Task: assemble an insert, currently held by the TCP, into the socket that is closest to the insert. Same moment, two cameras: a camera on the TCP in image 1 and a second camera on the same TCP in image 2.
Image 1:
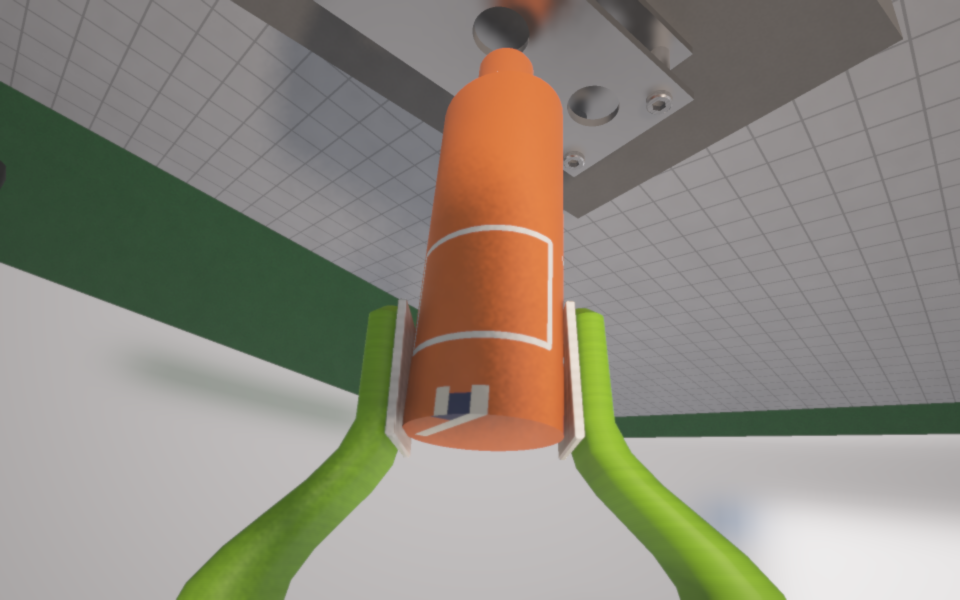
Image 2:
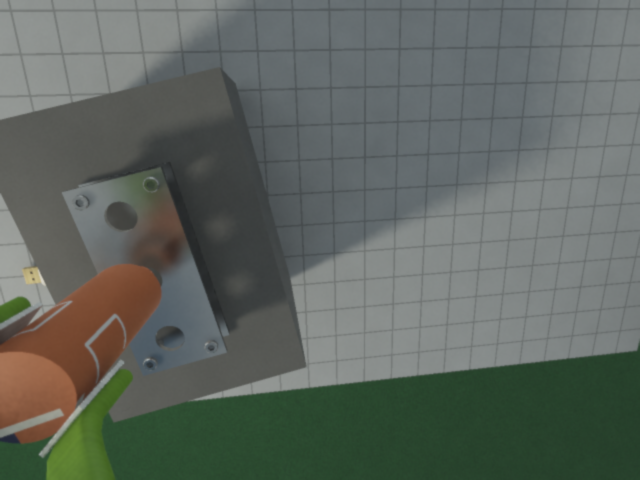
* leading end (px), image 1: (506, 71)
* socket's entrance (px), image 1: (500, 34)
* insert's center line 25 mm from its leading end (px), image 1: (500, 158)
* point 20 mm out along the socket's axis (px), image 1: (486, 99)
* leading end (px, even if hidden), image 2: (141, 279)
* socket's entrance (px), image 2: (146, 280)
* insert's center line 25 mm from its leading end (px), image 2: (115, 304)
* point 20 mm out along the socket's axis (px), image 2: (133, 301)
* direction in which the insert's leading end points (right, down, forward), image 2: [-0.06, -0.25, 0.97]
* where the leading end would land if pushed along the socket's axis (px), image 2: (145, 272)
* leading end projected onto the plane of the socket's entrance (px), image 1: (511, 47)
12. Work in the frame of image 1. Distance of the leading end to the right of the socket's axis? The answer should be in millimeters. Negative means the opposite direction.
2.8
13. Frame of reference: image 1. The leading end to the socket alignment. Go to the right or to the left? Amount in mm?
left, 2.8 mm
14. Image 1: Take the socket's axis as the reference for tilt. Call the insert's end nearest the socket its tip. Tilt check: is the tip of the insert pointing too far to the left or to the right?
left
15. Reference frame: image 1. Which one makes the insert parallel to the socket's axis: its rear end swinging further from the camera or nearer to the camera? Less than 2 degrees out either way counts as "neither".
neither
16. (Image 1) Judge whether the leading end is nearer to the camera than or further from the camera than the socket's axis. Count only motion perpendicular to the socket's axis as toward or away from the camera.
further
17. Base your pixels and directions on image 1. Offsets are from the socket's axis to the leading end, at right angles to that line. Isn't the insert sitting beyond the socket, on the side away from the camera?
Yes
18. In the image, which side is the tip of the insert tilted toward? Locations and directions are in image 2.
Right
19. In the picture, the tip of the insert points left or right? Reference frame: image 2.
right
